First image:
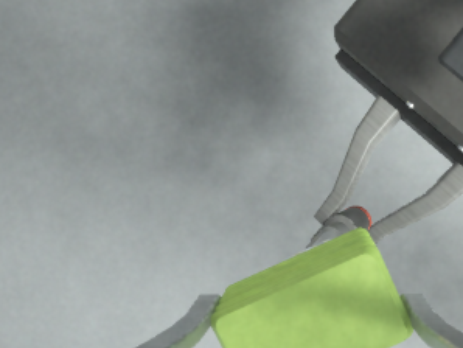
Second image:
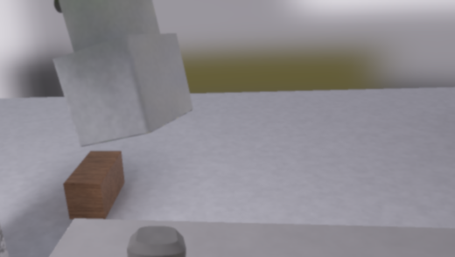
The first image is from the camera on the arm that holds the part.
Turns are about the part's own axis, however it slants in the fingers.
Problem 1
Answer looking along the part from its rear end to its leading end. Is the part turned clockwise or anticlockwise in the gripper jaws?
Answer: Anticlockwise

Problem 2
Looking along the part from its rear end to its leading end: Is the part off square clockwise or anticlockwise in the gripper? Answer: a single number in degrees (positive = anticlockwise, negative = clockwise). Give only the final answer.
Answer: +24

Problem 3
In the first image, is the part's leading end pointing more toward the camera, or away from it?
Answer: Away

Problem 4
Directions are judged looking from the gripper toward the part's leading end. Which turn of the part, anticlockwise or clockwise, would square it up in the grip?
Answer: Clockwise
